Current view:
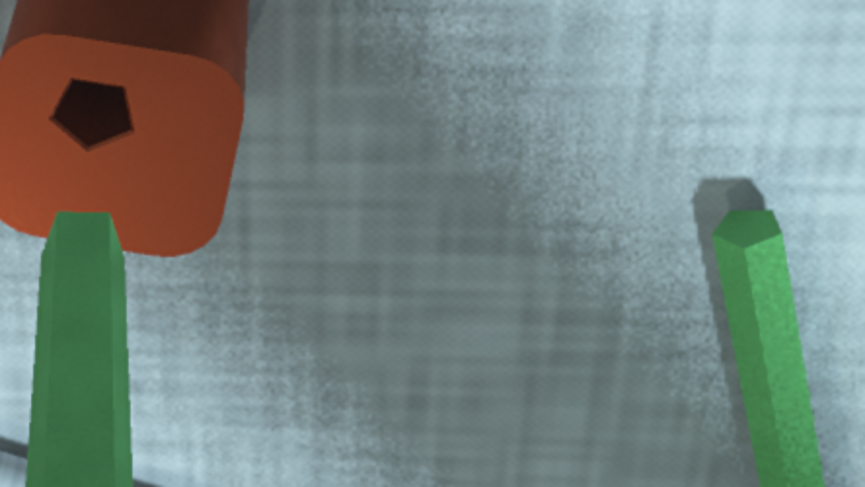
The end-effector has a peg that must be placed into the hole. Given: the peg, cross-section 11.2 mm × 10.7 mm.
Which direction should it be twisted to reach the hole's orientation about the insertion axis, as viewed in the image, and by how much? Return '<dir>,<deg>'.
clockwise,7
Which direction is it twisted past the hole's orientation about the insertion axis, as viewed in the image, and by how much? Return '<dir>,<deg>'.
counterclockwise,7
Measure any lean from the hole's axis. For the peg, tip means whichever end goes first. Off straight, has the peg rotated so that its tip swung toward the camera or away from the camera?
Away from the camera
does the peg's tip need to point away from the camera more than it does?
no
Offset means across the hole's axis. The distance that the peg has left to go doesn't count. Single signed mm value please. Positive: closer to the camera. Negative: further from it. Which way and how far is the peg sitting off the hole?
-1
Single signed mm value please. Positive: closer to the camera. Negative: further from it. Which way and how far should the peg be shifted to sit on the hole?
1
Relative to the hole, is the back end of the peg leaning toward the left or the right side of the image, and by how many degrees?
Toward the right side, 4 degrees
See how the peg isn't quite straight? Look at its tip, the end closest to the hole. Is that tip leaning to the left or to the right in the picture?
Left
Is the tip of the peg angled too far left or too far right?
Too far left
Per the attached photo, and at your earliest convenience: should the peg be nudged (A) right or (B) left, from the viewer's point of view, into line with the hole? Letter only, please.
B
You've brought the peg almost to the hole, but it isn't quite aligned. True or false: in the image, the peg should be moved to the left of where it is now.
True
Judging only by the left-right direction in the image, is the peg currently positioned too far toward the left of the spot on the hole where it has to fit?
No
